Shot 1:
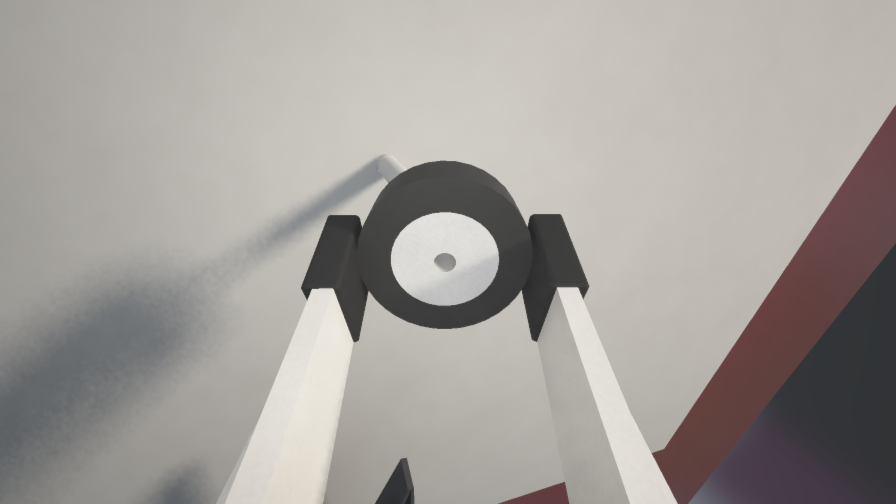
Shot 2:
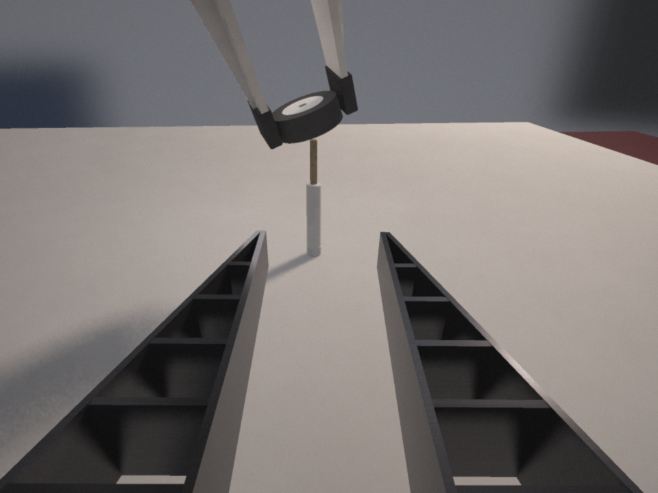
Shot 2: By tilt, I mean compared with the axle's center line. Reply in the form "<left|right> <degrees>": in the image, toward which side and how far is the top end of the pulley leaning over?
left 19.2

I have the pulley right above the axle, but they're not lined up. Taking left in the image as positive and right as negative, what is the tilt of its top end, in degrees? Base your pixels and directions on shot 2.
19.2°

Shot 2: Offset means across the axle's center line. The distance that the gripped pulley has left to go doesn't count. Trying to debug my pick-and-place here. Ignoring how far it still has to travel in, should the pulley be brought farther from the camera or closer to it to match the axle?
Farther

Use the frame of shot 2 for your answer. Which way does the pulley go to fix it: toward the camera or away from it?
Away from the camera, 1 mm.

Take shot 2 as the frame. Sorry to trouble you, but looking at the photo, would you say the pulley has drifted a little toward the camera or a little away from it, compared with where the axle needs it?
toward

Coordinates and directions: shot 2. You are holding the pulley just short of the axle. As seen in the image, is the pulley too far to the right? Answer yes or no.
No

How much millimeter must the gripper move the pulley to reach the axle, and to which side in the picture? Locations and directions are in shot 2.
2 mm to the right

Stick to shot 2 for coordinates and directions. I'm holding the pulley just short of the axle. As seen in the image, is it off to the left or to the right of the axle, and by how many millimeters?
To the left, 2 mm

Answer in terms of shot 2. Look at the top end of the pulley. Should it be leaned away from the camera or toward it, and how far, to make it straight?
Away from the camera, 7.5 degrees
